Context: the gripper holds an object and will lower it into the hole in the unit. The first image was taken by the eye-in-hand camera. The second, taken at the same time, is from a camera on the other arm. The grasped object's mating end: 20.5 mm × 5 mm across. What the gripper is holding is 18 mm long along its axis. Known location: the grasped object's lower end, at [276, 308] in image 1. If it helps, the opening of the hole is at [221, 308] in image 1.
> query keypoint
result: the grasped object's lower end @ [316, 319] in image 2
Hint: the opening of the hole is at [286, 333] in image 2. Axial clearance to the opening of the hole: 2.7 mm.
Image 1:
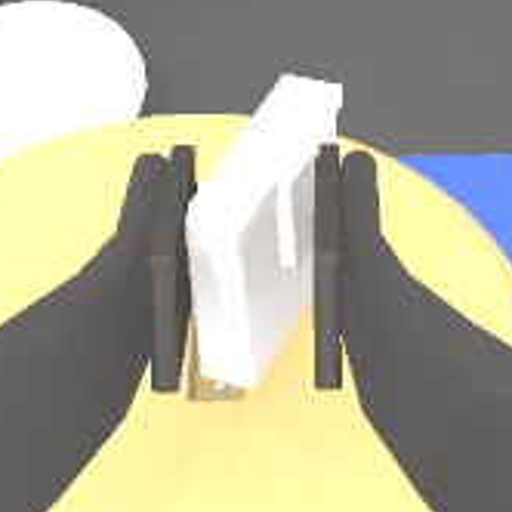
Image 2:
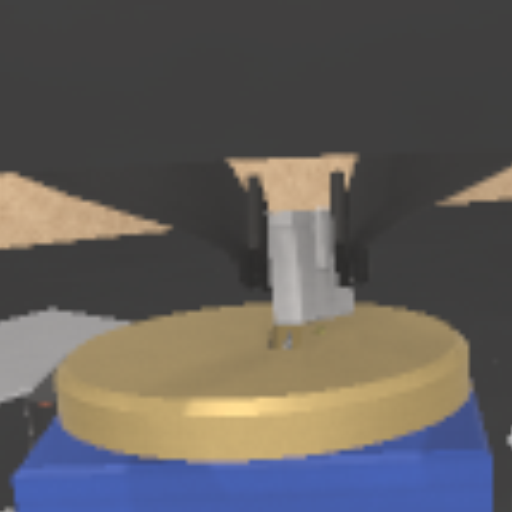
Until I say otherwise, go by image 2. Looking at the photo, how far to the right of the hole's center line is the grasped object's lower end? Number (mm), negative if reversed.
+5.0
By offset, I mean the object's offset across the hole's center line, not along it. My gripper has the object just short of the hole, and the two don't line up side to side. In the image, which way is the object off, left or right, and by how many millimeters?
Right, 5.0 mm
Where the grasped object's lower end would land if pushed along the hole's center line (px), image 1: [277, 328]
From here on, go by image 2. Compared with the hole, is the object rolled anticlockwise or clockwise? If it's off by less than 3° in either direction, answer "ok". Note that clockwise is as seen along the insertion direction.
Clockwise
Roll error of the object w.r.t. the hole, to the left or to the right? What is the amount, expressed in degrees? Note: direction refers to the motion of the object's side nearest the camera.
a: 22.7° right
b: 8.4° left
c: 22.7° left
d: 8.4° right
c
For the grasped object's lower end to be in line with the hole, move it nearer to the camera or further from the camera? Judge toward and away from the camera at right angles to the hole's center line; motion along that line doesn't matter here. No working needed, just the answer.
Further
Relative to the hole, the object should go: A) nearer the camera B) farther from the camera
B
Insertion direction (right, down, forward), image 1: [0.00, 0.73, 0.69]
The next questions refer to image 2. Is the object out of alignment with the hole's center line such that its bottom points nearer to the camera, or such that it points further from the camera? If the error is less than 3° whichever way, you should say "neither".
Nearer
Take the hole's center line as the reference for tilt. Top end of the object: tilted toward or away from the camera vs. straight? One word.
away
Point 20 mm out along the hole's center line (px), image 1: [207, 157]
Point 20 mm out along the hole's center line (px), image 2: [278, 213]
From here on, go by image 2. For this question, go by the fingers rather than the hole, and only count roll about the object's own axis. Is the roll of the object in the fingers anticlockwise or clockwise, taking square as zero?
Clockwise
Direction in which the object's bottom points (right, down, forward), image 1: [0.04, 0.83, 0.56]
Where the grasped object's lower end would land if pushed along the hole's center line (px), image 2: [317, 335]
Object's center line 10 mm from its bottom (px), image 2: [310, 257]
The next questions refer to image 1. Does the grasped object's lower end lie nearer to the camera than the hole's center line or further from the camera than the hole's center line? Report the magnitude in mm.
Nearer, 2.8 mm
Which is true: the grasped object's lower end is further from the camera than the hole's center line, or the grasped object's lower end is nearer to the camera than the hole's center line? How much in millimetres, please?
Nearer, 2.8 mm
